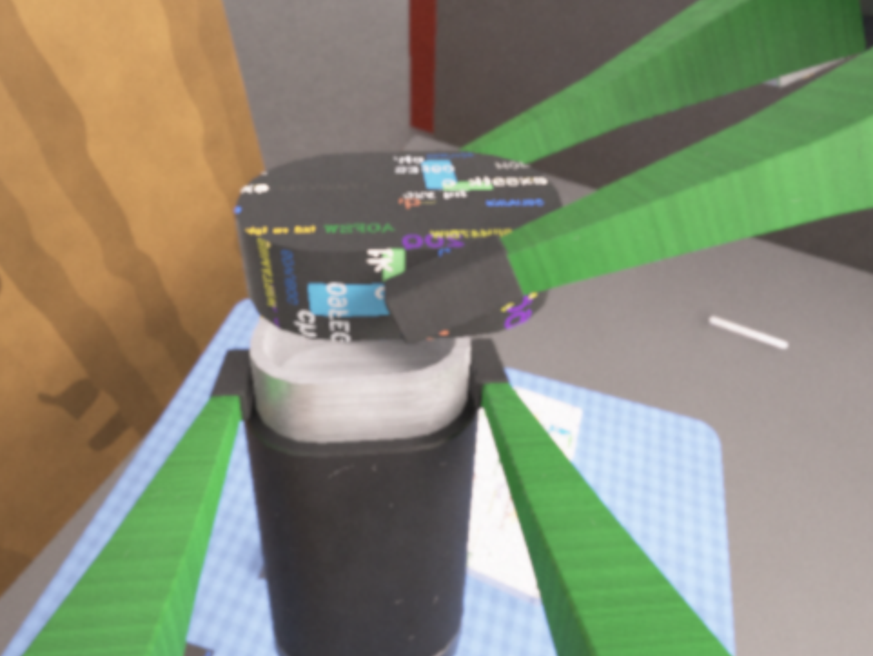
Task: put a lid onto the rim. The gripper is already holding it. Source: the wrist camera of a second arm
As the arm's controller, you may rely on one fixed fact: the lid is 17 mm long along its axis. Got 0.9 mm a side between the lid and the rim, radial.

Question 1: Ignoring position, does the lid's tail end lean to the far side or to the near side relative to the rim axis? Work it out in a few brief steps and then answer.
Leading end at (399, 271)
10 mm back along its center line: (398, 226)
If it were straight, that would be at (399, 224)
The difference has a component of 1.6 px to the near side
At about 2.07 px/mm, that's 1.6 / 2.07 = 0.8 mm
Its tail end leans asin(0.8 / 10) = 5° that way, so its leading end points to the far side
=> Near side

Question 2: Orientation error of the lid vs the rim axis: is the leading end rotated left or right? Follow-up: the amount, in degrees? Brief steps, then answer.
Leading end at (399, 271)
10 mm back along its center line: (398, 226)
If it were straight, that would be at (399, 224)
The difference has a component of 1.0 px left
At about 5.24 px/mm, that's 1.0 / 5.24 = 0.2 mm
Its tail end leans asin(0.2 / 10) = 1° that way, so its leading end points right
=> 1° right

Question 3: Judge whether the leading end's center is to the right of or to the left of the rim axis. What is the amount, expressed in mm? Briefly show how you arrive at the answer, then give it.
Leading end at (399, 271), rim at (361, 331)
Gap along the axis ≈ 26.5 mm
Pushed straight on, it lands at (398, 378)
Its miss has a component of 36.8 px right
Scale that way ≈ 4.29 px/mm
Offset = 36.8 / 4.29 = 8.6 mm
=> 8.6 mm right

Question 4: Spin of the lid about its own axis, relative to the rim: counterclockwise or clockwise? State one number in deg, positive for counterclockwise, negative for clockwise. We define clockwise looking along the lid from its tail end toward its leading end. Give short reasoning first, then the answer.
Across its leading end, its midline runs from (252, 275) to (544, 266)
Matched to the rim, that would run from (251, 278) to (542, 263)
So it's rolled about 2° clockwise
=> -2

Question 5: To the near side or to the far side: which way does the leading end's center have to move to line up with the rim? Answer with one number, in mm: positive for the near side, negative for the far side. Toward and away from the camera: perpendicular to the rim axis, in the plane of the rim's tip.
-18.3

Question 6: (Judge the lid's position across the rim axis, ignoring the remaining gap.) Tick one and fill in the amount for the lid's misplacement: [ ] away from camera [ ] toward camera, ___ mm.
Toward camera, 18.3 mm
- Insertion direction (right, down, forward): [0.00, 0.92, 0.40]
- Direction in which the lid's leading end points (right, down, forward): [0.01, 0.88, 0.47]
